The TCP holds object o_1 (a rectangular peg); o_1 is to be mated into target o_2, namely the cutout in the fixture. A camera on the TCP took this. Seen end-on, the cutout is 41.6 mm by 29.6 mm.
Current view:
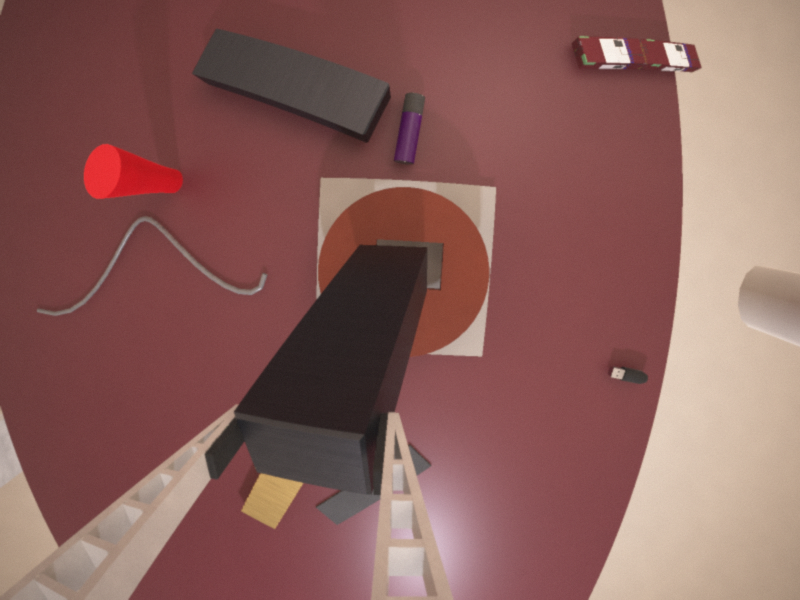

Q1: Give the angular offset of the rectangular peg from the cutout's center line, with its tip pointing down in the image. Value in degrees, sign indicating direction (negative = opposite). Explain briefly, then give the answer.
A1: Tip at [394, 267]
50 mm back along its center line: [374, 307]
If it were straight, that would be at [390, 278]
The difference has a component of 29.9 px down in the image
At about 2.1 px/mm, that's 29.9 / 2.1 = 14.2 mm
Its back end leans asin(14.2 / 50) = 16° that way, so its tip points up in the image
Answer: -16

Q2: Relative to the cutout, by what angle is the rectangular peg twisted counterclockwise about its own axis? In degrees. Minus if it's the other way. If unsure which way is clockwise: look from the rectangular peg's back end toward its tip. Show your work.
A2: Across its tip, its midline runs from [363, 265] to [425, 268]
Matched to the cutout, that would run from [363, 264] to [425, 270]
So it's rolled about 3° counterclockwise
Answer: 3

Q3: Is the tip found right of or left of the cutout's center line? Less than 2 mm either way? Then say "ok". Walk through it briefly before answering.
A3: Tip at [394, 267], cutout at [408, 264]
Gap along the axis ≈ 12.7 mm
Pushed straight in, it lands at [394, 265]
Its miss has a component of 14.3 px left
Scale that way ≈ 1.62 px/mm
Offset = 14.3 / 1.62 = 8.8 mm
Answer: left

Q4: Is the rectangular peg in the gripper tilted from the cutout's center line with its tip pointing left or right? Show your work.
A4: Tip at [394, 267]
50 mm back along its center line: [374, 307]
If it were straight, that would be at [390, 278]
The difference has a component of 17.0 px left
At about 2.13 px/mm, that's 17.0 / 2.13 = 8.0 mm
Its back end leans asin(8.0 / 50) = 9° that way, so its tip points right
Answer: right

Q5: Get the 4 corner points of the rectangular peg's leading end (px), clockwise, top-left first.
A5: [362, 245], [425, 248], [425, 288], [364, 284]

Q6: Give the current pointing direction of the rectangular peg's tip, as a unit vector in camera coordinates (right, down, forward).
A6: [0.17, -0.45, 0.87]

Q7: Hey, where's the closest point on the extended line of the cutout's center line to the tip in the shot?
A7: [409, 267]
